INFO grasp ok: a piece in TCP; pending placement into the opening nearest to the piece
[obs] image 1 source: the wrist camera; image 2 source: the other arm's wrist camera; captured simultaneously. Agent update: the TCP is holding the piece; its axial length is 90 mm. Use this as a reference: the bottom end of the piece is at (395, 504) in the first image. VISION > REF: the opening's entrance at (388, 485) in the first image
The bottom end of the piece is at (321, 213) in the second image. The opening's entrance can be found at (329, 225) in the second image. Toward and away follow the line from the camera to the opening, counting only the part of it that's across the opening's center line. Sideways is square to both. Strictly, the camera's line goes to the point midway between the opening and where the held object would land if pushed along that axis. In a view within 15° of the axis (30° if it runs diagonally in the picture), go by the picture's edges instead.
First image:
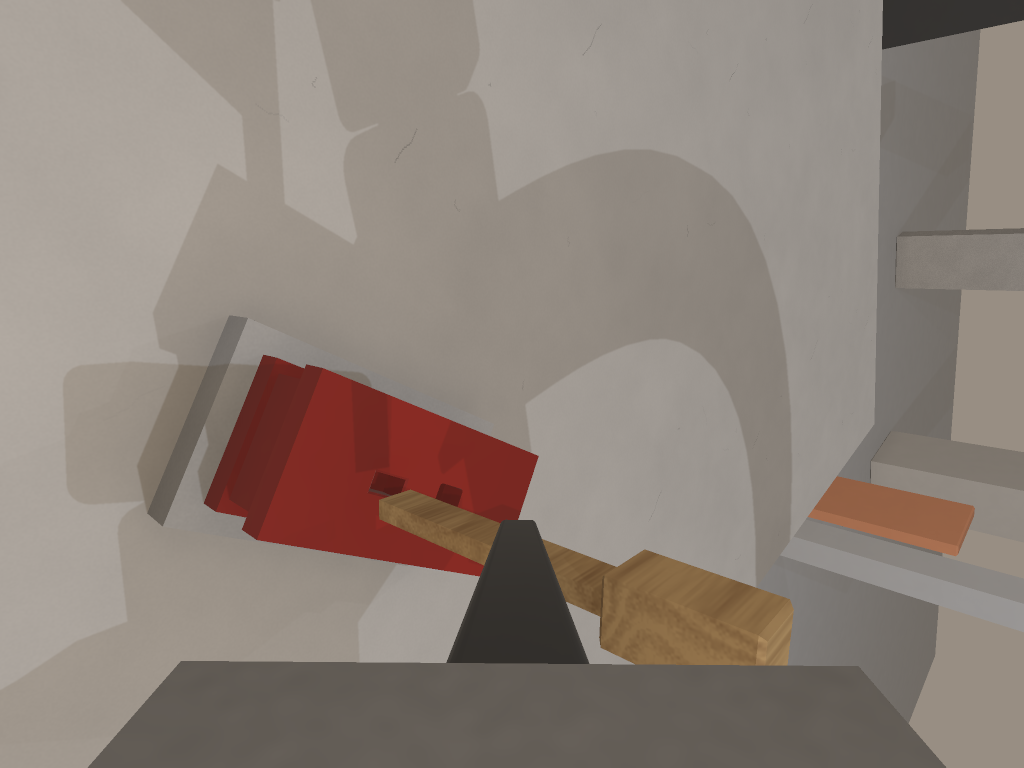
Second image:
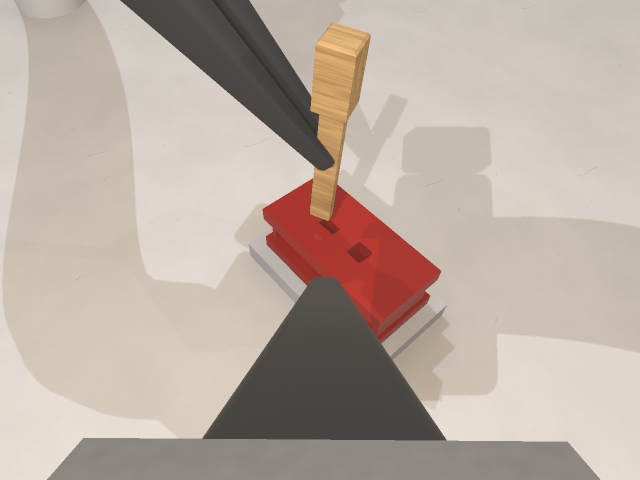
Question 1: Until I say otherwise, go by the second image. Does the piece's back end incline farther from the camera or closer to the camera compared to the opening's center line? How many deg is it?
closer, 2.1 degrees

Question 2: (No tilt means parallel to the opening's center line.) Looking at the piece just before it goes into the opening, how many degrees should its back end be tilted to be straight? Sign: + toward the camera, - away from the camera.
-2.1°

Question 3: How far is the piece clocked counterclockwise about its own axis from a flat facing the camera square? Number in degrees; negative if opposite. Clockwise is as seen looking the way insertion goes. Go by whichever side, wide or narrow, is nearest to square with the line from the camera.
-17.0

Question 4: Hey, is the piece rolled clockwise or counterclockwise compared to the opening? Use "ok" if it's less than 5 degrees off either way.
counterclockwise

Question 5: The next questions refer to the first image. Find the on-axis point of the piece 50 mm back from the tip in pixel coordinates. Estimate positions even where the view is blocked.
(562, 572)

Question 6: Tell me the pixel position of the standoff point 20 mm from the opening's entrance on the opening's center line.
(438, 506)

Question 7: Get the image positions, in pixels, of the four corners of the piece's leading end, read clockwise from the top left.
(378, 499), (410, 489), (410, 507), (379, 519)

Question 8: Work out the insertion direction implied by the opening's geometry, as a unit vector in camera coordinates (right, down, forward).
[-0.71, -0.13, 0.69]

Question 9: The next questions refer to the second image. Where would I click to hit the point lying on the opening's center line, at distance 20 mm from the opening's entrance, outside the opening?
(331, 197)

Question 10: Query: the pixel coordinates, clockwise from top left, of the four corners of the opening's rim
(318, 221), (326, 216), (340, 228), (332, 234)

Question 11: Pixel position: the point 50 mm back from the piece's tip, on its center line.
(331, 133)

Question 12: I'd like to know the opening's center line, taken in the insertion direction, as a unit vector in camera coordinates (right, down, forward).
[-0.02, 0.60, 0.80]

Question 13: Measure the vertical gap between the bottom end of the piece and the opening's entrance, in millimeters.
8.3 mm

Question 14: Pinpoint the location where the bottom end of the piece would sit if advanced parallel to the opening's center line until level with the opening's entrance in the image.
(320, 224)

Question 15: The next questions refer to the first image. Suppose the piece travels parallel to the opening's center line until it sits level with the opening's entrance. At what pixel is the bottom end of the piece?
(375, 495)
